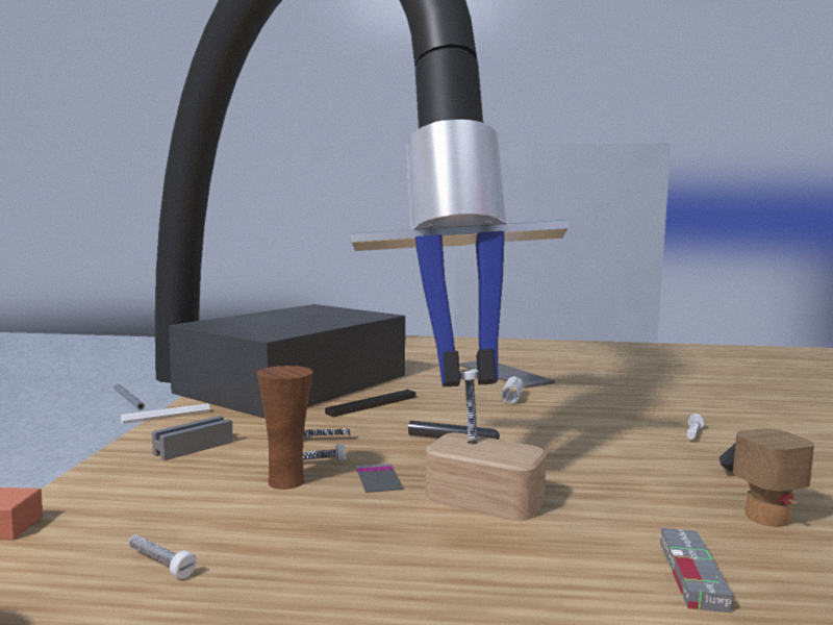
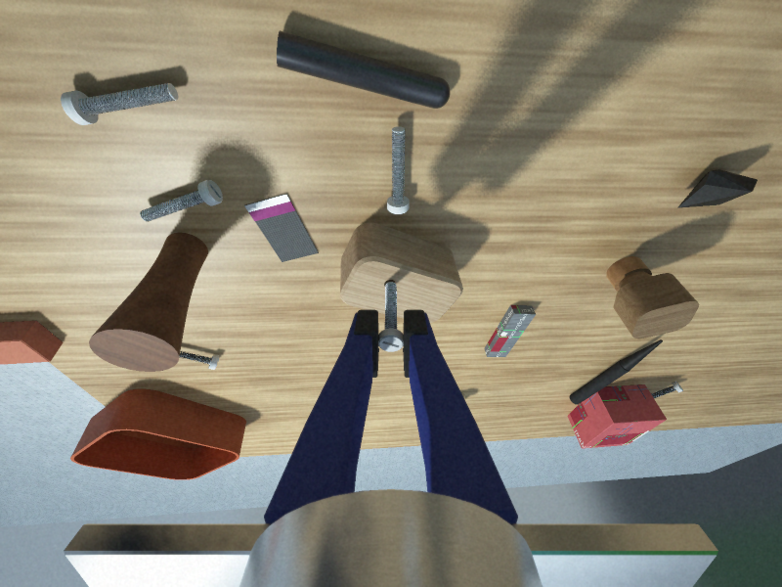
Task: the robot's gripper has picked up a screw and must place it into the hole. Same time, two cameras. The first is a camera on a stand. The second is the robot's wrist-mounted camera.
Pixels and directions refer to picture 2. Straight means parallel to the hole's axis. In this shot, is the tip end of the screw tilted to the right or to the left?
It's tilted to the right.

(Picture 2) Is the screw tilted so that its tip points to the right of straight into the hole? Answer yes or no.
yes

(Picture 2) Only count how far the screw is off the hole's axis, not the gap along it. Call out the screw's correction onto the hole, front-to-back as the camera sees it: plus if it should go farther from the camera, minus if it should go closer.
+1.2 mm

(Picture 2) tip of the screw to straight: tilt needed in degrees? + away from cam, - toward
-6°

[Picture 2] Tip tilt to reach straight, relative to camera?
6° toward the camera.
